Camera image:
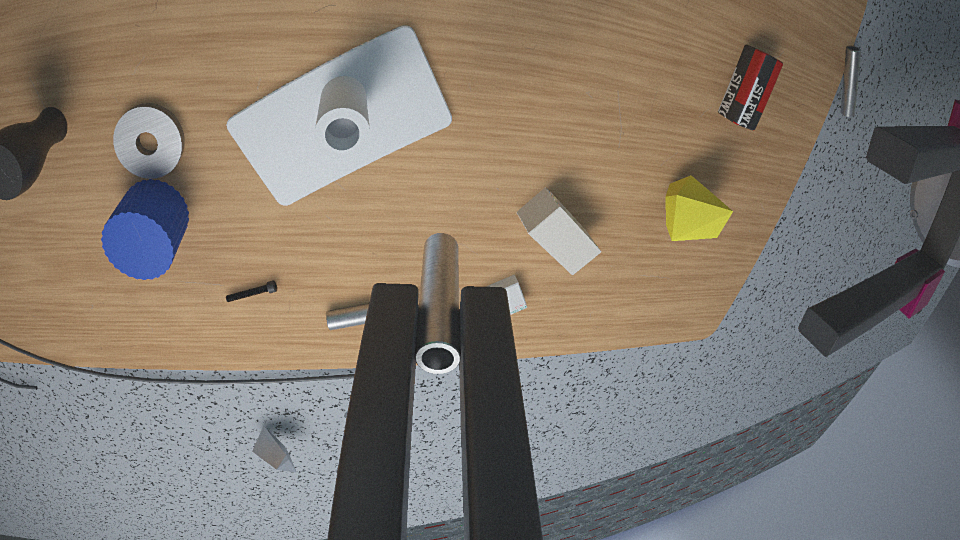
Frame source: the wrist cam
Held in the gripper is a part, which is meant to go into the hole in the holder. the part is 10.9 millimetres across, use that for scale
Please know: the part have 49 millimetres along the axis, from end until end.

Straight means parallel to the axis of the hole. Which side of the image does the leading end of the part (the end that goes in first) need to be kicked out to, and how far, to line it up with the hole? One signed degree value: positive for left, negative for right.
11°
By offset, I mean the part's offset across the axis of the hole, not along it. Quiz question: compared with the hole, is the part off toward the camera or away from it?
Away from it
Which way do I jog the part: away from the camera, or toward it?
toward
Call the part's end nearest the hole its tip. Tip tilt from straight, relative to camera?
5° away from the camera.
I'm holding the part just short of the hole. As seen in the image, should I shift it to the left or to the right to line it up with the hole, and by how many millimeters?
To the left, 25 mm
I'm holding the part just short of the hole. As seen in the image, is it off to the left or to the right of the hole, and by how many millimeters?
To the right, 25 mm
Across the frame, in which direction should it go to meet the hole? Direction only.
left
